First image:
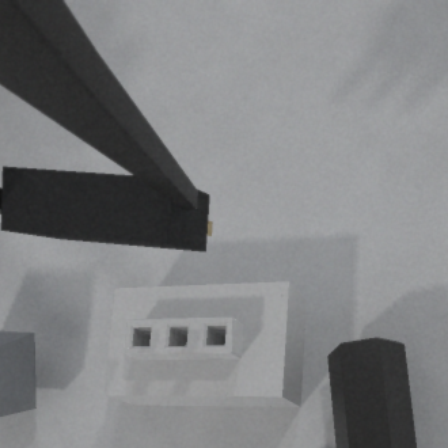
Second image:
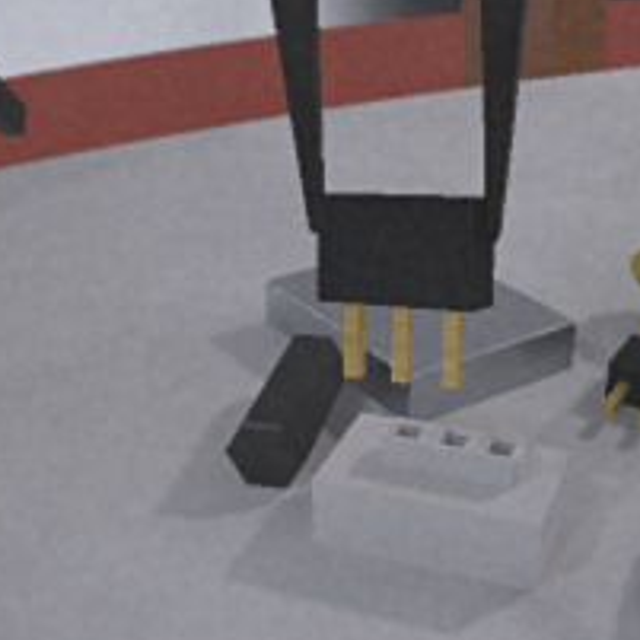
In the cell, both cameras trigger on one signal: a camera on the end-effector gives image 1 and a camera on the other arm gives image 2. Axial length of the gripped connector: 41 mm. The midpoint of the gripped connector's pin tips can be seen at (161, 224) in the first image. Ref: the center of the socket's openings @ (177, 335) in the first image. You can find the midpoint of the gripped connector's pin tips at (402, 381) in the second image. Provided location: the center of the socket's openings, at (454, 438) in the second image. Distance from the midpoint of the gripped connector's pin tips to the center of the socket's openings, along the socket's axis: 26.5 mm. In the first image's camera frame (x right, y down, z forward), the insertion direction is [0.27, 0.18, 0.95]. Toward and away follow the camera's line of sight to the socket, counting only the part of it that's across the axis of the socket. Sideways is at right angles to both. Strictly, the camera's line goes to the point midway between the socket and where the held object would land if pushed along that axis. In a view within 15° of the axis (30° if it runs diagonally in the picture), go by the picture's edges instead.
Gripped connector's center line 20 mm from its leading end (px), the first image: (128, 216)
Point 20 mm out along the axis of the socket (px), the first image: (144, 316)
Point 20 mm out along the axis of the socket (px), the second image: (457, 366)
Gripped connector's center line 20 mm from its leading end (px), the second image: (404, 291)
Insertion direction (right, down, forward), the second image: [0.05, 0.86, 0.51]
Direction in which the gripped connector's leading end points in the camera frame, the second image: [0.00, 0.98, 0.21]
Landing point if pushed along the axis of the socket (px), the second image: (400, 480)
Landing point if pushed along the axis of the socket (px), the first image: (203, 260)
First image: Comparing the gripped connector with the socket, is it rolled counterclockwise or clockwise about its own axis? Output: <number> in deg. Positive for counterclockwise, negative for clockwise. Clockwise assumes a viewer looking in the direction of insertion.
-6
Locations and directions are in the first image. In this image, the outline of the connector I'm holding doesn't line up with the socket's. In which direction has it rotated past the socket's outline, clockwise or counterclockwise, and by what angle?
Clockwise, 6°.
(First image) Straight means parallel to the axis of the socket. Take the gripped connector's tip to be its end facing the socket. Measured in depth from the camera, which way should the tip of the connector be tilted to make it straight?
Toward the camera
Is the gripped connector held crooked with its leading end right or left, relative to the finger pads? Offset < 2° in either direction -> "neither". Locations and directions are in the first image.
neither
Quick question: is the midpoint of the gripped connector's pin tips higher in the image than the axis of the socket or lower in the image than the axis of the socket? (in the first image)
Higher
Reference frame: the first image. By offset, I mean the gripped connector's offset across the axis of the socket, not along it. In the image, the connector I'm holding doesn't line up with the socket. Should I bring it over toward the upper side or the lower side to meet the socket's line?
lower
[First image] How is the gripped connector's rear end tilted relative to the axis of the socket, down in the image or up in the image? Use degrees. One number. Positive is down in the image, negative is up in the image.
12
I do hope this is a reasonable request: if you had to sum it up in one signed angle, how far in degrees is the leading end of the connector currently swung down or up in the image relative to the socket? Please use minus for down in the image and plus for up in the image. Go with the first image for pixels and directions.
+12°
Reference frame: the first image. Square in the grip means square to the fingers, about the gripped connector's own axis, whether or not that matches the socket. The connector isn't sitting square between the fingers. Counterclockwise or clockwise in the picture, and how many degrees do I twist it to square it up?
Counterclockwise, 6°
